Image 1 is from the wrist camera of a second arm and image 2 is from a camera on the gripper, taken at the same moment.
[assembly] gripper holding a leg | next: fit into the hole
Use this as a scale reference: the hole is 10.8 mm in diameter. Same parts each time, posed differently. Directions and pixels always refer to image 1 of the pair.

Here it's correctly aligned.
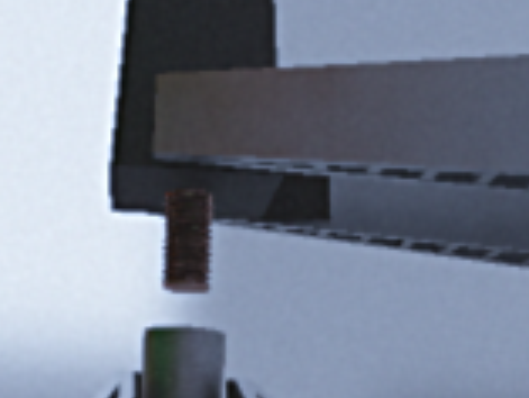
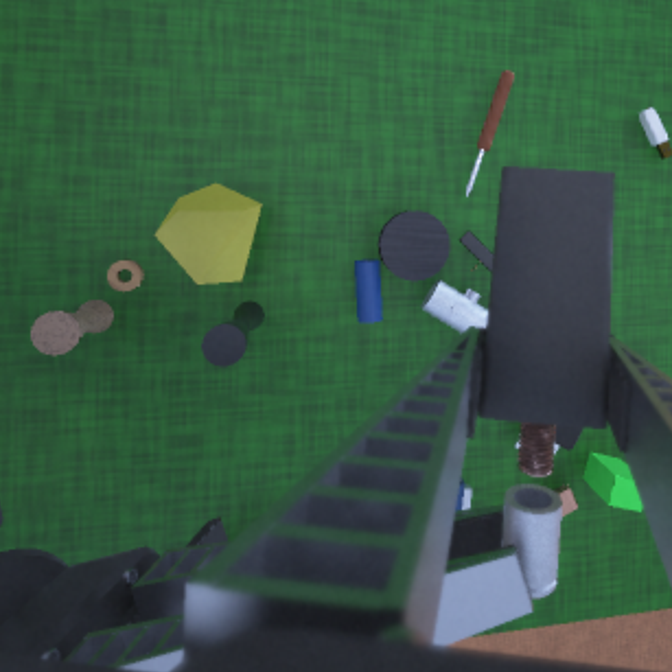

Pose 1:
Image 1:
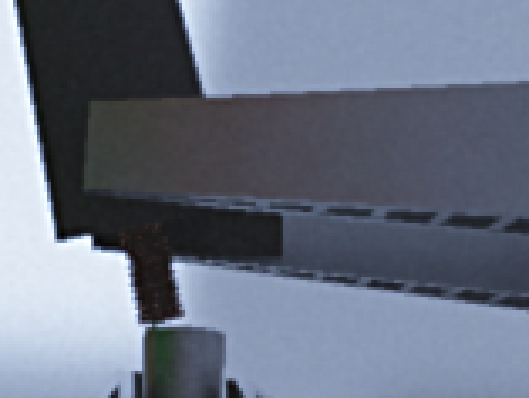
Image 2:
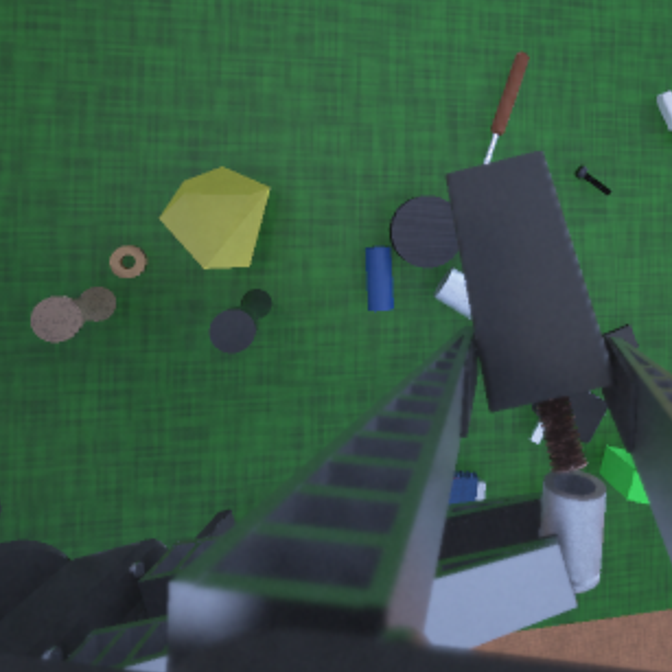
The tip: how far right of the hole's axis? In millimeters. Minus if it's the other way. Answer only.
-4.3
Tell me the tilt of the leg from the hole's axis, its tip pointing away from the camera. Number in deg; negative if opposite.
18.6
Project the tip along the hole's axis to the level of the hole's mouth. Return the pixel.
(161, 330)
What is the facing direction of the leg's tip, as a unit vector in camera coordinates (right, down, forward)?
[0.21, 0.98, -0.02]
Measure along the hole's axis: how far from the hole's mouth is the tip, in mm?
1.9 mm

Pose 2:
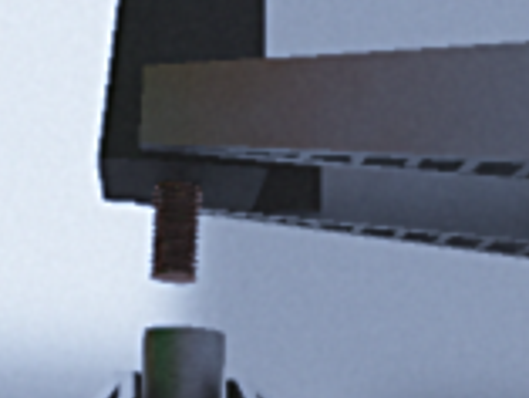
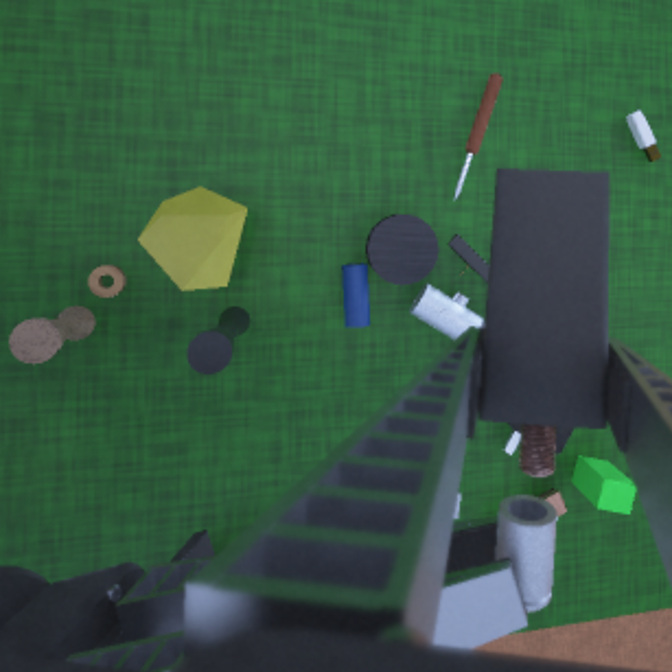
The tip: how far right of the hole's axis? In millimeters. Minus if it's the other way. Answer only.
-2.6
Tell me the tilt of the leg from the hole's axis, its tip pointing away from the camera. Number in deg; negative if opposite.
1.2
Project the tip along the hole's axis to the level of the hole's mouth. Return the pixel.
(170, 333)
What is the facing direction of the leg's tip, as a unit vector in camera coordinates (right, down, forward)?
[-0.10, 0.96, -0.28]
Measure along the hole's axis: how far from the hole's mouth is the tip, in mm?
10.5 mm

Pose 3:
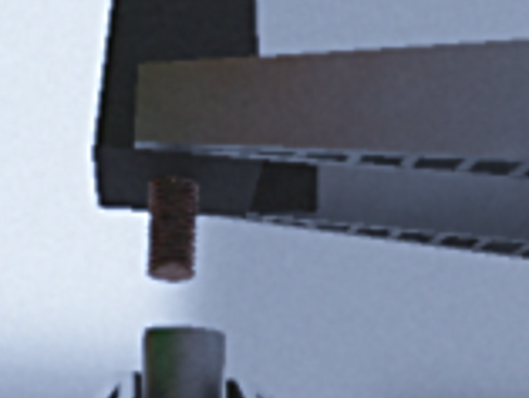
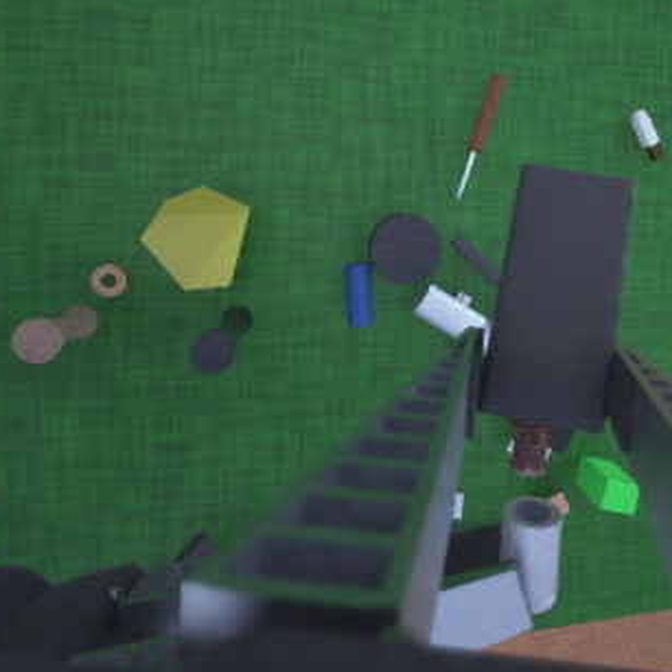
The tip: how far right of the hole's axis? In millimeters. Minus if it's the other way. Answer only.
-3.1
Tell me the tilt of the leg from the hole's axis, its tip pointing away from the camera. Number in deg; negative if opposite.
-5.3
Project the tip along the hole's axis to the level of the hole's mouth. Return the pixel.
(167, 329)
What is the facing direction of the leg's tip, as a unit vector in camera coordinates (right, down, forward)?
[-0.09, 0.92, -0.39]
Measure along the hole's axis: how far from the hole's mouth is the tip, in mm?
10.5 mm

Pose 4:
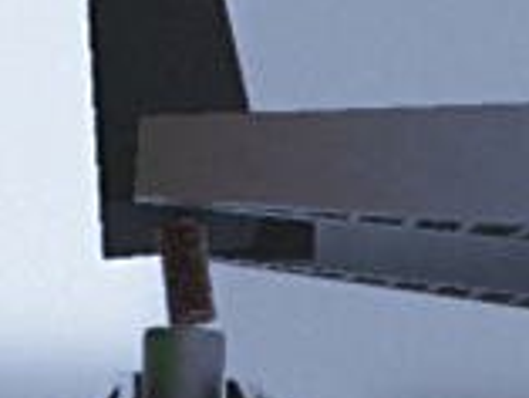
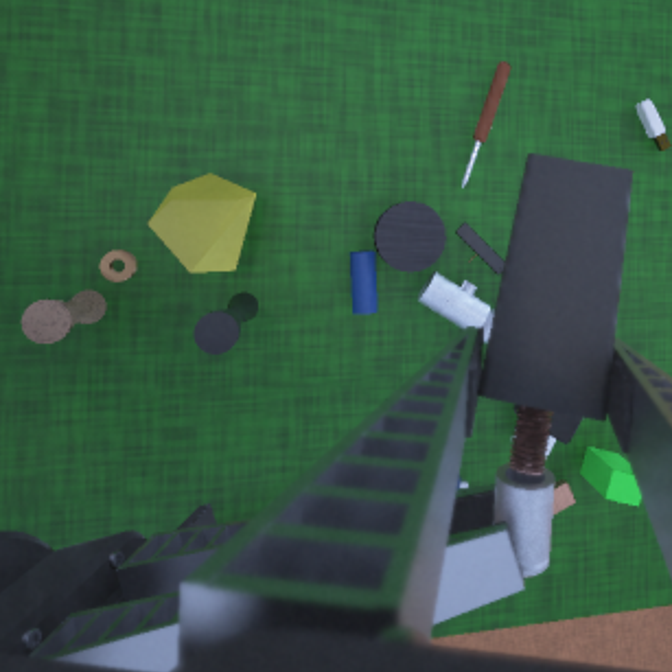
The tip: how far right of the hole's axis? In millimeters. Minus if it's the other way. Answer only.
1.5
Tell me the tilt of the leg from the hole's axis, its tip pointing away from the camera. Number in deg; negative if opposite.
-5.7
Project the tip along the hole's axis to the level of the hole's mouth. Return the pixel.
(191, 332)
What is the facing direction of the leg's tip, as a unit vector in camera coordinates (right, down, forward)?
[0.07, 0.91, -0.42]
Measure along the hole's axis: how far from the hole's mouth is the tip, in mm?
2.4 mm
